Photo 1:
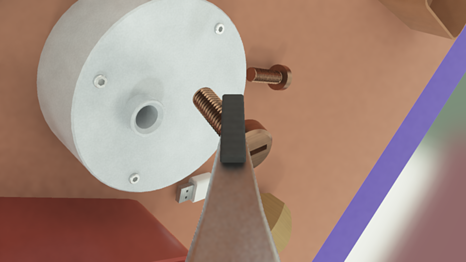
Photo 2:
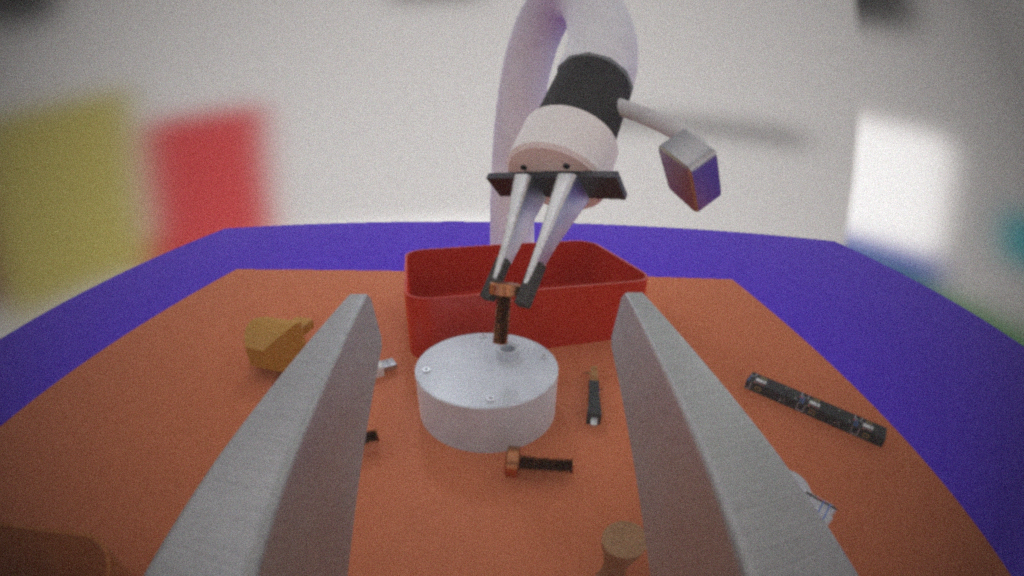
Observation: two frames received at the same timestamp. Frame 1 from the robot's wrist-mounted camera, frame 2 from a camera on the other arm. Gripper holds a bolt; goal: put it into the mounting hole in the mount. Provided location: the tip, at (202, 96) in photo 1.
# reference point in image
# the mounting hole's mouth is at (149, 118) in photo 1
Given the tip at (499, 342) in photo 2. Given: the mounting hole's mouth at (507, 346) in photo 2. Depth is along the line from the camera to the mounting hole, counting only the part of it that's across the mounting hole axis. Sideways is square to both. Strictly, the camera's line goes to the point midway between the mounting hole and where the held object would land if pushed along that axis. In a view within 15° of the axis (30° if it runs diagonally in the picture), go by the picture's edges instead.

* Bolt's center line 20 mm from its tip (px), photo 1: (226, 124)
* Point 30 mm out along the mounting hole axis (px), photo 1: (193, 150)
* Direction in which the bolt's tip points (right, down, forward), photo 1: [-0.49, -0.57, 0.65]
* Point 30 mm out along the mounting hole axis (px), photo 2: (508, 306)
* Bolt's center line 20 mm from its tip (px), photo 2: (502, 311)
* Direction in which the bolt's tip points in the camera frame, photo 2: [-0.09, 0.99, 0.11]
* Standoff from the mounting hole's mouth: 13.8 mm
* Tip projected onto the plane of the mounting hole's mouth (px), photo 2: (500, 361)
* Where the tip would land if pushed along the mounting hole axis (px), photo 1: (182, 85)
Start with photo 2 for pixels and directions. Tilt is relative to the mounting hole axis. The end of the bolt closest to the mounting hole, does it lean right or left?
It leans left.
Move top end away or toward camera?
toward
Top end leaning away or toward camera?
away
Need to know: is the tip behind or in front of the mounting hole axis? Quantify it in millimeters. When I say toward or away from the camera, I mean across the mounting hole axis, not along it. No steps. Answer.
19.8 mm in front
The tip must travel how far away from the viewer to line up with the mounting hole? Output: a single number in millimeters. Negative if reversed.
19.8
